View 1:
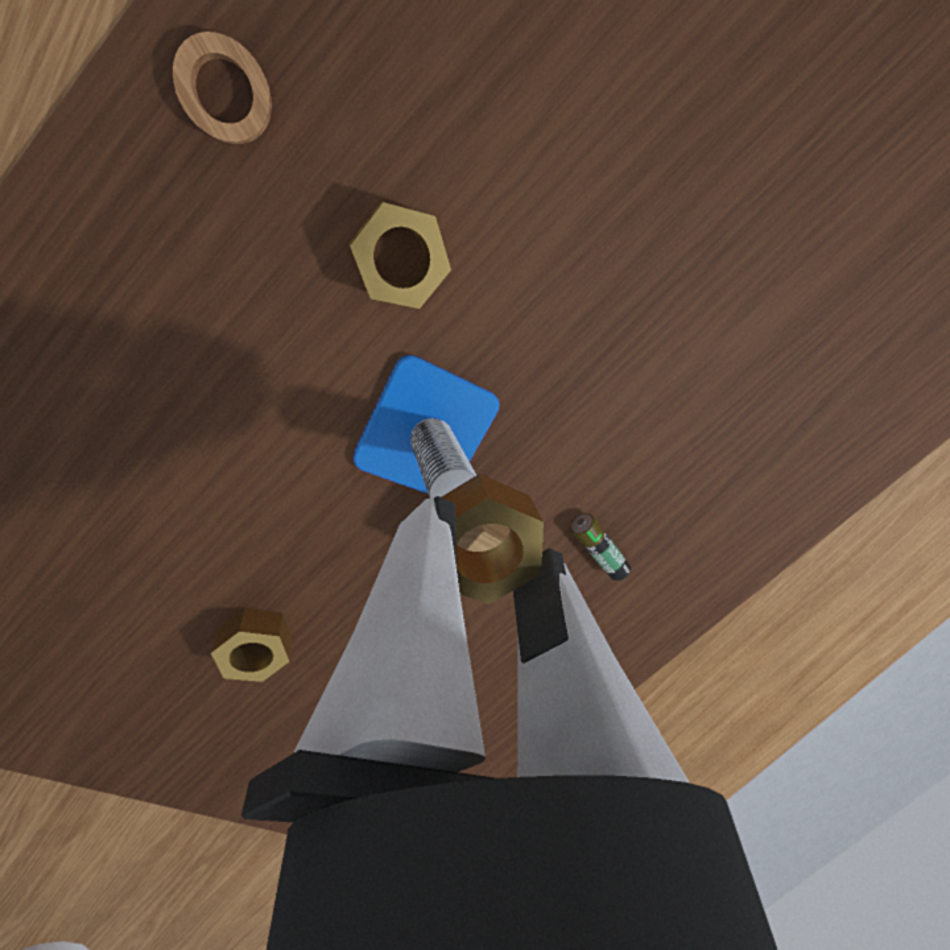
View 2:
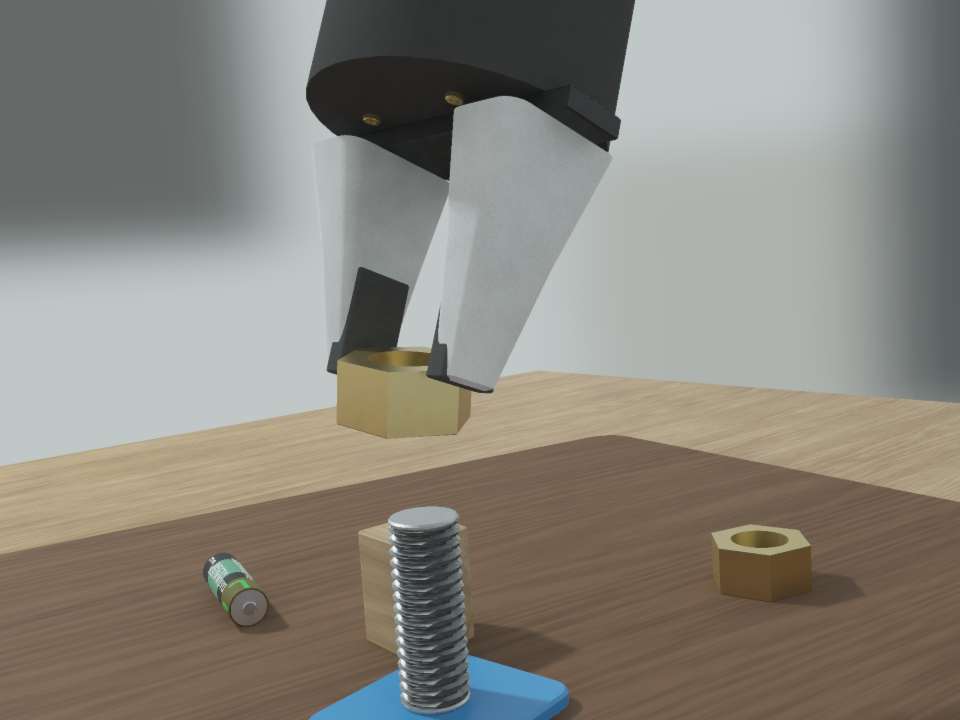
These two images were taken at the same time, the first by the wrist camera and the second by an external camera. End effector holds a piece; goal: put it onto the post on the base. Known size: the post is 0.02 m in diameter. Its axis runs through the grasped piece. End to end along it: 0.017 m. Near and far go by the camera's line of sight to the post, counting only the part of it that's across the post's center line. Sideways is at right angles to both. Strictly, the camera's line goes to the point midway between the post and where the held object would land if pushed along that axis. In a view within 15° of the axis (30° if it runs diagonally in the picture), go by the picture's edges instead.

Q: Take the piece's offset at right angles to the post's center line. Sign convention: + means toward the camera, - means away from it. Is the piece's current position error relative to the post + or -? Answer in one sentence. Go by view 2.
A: The error is +.
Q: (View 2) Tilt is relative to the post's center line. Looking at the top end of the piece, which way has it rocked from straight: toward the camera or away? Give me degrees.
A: Toward the camera, 5°
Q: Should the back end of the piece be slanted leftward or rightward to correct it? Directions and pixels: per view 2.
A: It should be slanted leftward.
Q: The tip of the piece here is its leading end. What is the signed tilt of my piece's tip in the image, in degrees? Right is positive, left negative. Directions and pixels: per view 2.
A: -6°
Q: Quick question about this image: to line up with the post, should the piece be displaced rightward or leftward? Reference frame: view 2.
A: It should be displaced rightward.
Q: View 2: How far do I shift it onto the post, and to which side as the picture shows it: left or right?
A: 3 mm to the right
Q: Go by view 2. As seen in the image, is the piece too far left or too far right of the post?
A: Too far left
